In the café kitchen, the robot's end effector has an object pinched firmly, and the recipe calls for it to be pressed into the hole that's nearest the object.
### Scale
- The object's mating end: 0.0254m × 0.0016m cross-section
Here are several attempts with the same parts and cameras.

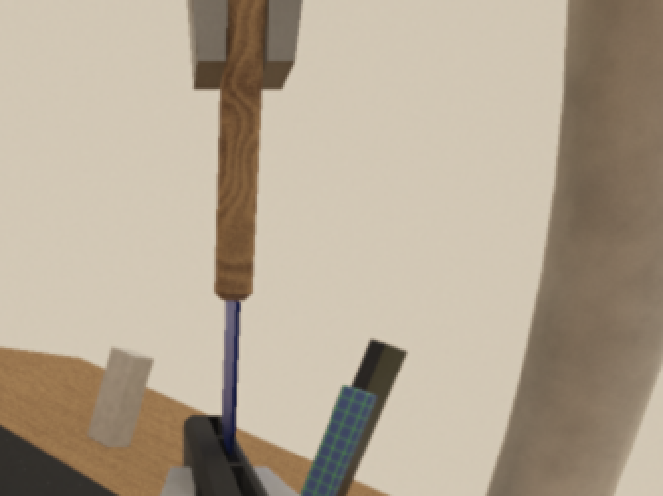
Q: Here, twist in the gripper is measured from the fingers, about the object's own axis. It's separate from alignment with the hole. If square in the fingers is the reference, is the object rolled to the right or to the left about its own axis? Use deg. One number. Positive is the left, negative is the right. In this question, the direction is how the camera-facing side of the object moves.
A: 0
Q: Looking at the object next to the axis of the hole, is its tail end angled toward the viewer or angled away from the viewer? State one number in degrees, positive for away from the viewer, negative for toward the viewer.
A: 0
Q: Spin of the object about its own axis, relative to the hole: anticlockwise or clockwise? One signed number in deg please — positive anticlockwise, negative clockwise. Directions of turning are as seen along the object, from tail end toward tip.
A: -1
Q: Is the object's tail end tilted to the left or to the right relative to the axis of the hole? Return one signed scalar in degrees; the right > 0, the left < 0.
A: 0
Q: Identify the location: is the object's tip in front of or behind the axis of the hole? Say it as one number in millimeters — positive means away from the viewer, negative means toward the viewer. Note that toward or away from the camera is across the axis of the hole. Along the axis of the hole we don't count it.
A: 2
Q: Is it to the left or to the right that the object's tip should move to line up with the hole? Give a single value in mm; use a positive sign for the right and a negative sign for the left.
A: 0

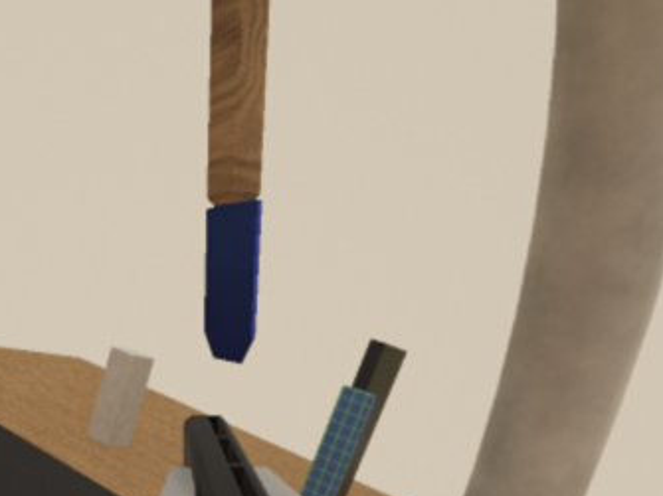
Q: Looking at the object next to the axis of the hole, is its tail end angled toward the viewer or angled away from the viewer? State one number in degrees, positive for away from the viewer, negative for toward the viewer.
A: 0
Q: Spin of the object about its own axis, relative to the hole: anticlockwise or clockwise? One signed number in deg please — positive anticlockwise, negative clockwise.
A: 26
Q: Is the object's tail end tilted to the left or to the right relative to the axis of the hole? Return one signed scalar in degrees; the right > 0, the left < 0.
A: 0
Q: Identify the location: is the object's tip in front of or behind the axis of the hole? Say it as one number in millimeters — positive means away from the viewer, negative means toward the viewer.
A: 7
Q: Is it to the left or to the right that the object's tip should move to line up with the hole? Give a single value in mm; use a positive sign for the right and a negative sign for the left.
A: 1

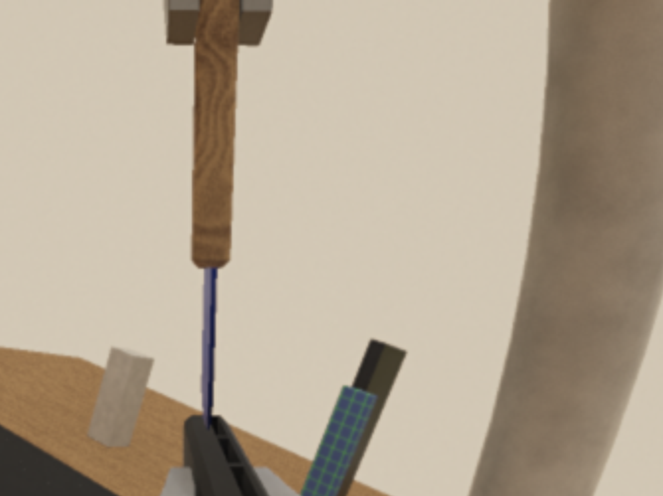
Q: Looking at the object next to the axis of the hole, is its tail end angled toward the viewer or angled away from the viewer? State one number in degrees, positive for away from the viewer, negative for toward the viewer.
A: 0
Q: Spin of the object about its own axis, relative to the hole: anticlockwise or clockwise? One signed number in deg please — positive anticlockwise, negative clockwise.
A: -1
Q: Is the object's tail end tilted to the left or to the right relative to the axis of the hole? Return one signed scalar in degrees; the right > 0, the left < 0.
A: 0
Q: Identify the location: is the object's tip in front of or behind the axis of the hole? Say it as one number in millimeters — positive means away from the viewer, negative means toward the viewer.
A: -3
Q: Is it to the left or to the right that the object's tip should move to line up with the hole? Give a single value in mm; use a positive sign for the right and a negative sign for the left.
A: 7

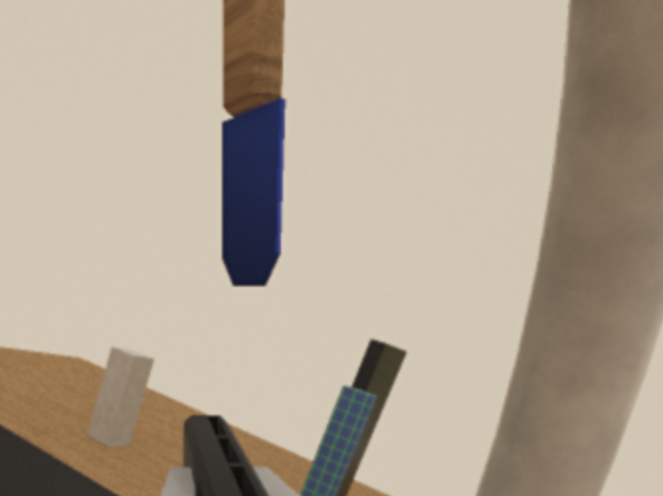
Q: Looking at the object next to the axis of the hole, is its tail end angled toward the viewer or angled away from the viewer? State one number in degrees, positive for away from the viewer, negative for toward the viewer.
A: 0
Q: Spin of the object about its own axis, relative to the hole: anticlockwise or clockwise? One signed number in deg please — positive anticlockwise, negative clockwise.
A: 27
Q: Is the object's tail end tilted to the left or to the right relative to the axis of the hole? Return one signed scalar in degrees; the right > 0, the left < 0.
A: -2
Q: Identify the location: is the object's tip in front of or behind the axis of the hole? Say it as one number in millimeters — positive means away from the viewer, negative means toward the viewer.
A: 3
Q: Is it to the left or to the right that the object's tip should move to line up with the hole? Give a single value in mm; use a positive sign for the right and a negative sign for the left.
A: -4
